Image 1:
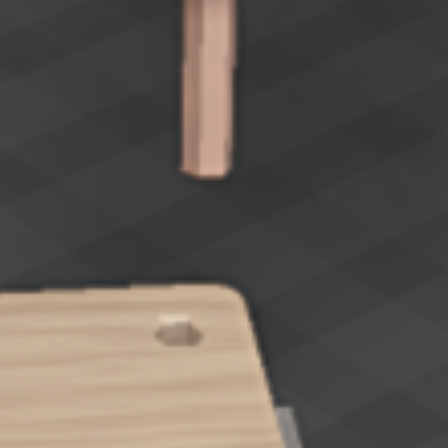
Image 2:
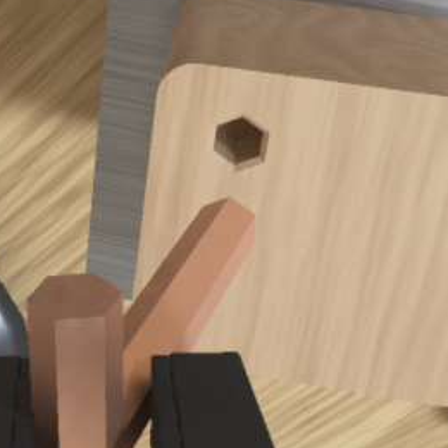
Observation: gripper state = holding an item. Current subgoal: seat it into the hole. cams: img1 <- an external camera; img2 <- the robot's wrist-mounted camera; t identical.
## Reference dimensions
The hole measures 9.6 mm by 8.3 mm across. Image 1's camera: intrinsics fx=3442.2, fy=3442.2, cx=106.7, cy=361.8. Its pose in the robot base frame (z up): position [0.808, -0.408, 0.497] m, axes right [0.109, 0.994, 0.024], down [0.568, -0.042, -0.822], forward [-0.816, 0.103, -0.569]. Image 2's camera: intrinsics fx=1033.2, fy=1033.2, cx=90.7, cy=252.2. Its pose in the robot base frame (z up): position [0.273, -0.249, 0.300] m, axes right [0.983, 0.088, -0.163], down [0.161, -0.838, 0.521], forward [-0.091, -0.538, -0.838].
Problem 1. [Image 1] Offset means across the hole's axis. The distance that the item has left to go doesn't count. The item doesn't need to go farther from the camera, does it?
No, it doesn't.
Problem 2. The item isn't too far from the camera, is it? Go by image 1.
Yes, it is.
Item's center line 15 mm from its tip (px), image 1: x=208, y=92
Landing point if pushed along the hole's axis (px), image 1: x=198, y=328
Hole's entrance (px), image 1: x=178, y=330
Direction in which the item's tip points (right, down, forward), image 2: [0.39, -0.46, 0.80]
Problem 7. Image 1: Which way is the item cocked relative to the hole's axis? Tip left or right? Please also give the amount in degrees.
1 degree right
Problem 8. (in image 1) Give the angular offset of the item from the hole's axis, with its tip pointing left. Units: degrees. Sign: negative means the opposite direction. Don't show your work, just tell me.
-1
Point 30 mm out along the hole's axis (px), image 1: x=184, y=195
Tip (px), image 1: x=206, y=171
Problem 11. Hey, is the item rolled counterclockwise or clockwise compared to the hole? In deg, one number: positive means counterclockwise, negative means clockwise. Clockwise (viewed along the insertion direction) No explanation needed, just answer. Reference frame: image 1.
6
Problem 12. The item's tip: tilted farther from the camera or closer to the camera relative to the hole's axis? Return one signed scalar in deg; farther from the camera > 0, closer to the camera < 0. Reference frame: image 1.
-14
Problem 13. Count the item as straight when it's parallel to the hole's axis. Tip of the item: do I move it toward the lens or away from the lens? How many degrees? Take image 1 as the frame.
Away from the lens, 14°
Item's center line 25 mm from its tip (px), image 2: x=173, y=309
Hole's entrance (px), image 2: x=237, y=143
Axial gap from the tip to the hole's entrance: 34.8 mm
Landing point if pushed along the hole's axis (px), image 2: x=239, y=123
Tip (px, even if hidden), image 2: x=229, y=223
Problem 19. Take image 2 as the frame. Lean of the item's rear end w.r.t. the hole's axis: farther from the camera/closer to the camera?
Closer
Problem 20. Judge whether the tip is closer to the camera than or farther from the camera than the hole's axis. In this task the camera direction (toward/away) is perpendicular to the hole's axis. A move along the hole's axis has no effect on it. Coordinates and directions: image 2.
Closer
